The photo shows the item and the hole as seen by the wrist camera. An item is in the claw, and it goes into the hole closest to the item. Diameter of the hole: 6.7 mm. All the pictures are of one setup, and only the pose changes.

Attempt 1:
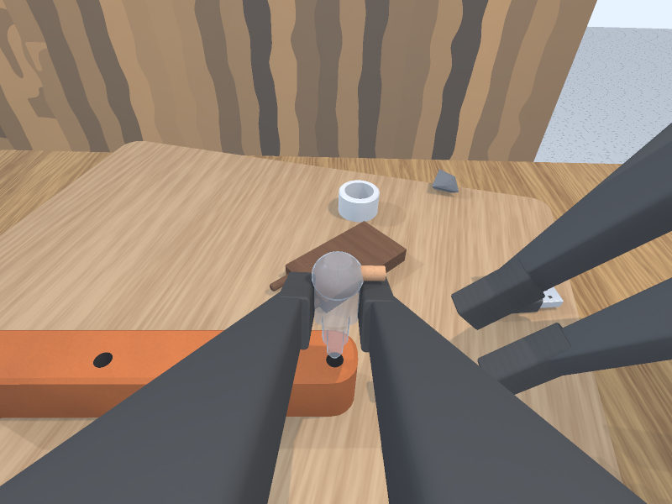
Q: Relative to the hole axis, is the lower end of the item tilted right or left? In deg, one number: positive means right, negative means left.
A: 0
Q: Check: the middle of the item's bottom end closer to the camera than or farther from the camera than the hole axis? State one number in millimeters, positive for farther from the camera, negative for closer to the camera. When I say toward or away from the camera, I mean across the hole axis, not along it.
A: 0
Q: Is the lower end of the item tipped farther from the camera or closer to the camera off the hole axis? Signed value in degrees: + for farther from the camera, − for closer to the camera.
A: 0
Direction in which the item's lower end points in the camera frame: [-0.03, 0.74, 0.67]
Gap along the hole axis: 3 mm

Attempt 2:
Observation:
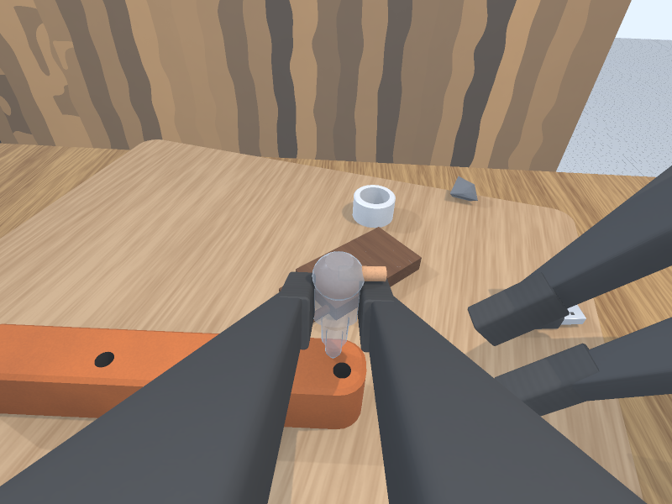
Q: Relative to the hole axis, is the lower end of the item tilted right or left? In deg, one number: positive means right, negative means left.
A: -1
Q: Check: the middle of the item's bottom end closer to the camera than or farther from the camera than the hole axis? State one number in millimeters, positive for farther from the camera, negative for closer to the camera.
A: 6
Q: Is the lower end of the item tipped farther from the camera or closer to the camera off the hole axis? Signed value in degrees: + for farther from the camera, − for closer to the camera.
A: 0
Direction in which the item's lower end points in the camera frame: [-0.04, 0.74, 0.67]
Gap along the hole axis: 0 mm

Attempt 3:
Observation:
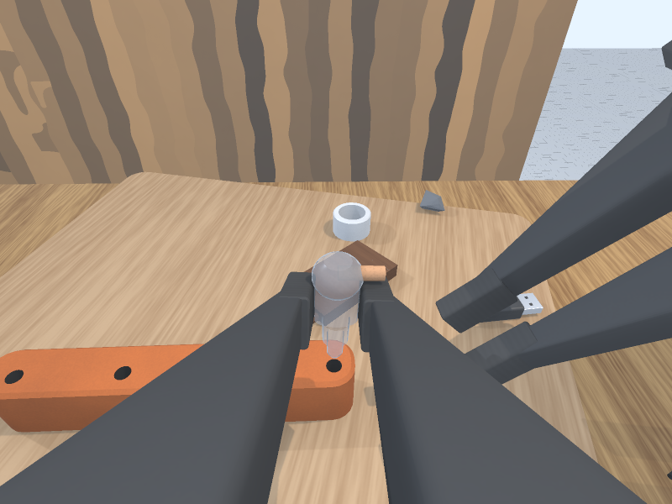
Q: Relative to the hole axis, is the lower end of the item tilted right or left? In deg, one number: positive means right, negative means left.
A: -1
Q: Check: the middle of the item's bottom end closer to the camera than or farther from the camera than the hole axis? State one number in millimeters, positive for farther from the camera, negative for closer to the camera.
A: -8
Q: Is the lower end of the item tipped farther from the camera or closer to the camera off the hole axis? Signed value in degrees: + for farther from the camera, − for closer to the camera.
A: 3
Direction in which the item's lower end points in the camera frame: [-0.03, 0.74, 0.67]
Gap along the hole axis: 18 mm

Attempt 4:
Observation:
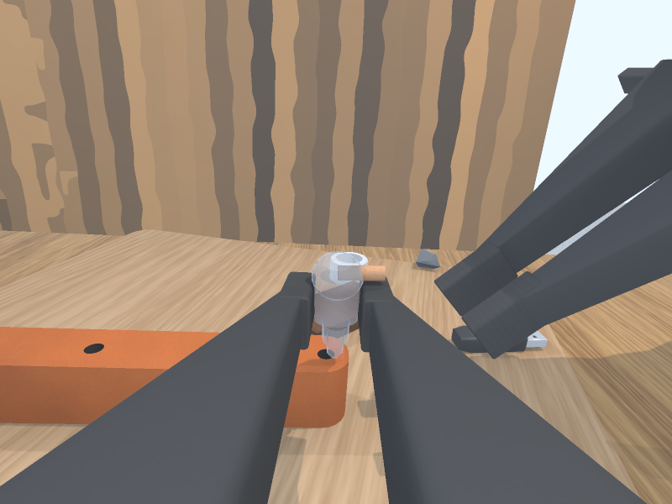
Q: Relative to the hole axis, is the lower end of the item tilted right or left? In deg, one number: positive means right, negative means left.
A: 1
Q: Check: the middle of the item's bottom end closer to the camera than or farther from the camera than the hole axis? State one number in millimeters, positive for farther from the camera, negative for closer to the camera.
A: -3
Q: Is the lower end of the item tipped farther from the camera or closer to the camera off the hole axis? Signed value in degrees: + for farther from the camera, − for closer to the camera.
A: 21
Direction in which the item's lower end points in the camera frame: [-0.03, 0.74, 0.67]
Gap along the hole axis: 2 mm

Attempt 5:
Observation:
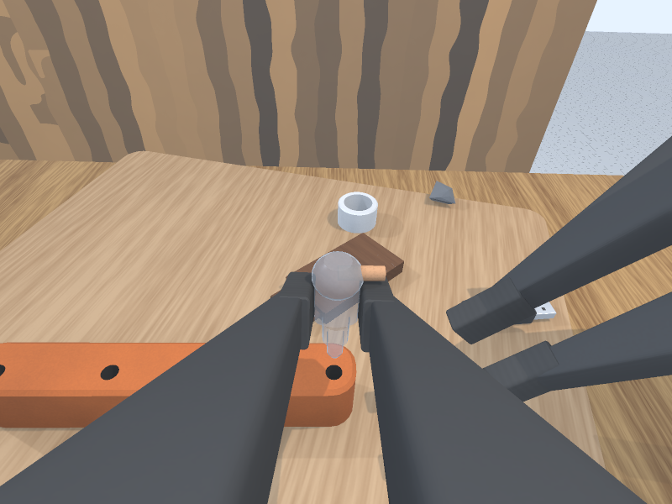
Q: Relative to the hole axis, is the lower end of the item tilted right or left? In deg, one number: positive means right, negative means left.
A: 0
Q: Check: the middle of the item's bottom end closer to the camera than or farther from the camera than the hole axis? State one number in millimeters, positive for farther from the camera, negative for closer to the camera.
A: 0
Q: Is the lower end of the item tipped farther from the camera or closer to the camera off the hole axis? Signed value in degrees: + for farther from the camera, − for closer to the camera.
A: 0
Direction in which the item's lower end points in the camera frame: [-0.03, 0.74, 0.67]
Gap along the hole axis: 12 mm

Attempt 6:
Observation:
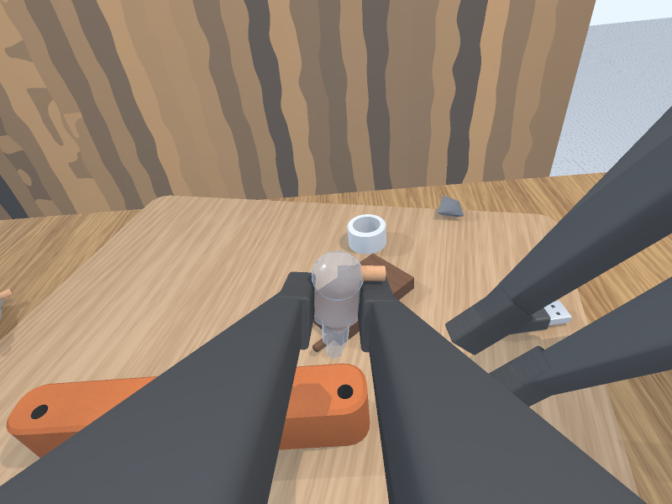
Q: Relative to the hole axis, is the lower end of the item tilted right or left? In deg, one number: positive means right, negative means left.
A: -6
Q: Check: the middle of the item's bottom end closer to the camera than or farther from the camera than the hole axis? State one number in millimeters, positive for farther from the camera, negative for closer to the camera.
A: 1
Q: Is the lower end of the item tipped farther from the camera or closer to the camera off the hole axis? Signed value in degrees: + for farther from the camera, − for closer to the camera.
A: 4
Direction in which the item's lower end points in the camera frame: [-0.03, 0.74, 0.67]
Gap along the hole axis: 23 mm

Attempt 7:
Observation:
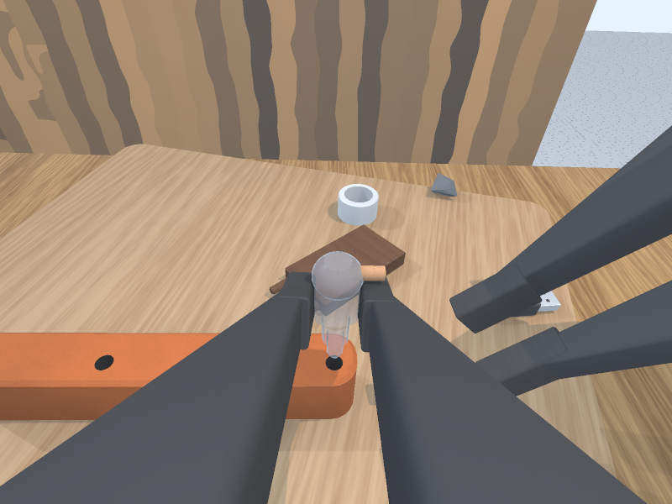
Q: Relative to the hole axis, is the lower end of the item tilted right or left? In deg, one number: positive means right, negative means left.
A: 0
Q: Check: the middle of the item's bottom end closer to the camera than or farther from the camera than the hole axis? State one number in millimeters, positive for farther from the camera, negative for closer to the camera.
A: 0
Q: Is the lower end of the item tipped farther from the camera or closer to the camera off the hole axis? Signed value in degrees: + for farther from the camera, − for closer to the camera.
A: 0
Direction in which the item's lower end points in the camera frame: [-0.03, 0.74, 0.67]
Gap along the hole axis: 5 mm

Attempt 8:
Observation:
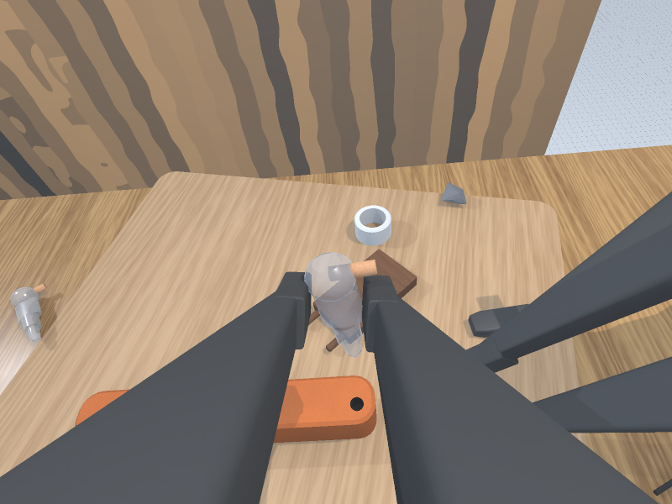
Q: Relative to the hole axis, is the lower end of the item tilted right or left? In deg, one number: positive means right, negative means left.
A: 5
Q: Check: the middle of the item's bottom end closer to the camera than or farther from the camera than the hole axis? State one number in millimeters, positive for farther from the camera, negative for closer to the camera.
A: -1
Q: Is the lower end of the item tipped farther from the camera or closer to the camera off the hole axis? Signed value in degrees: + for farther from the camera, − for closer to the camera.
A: -10
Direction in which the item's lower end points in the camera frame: [0.21, 0.73, 0.65]
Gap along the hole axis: 58 mm
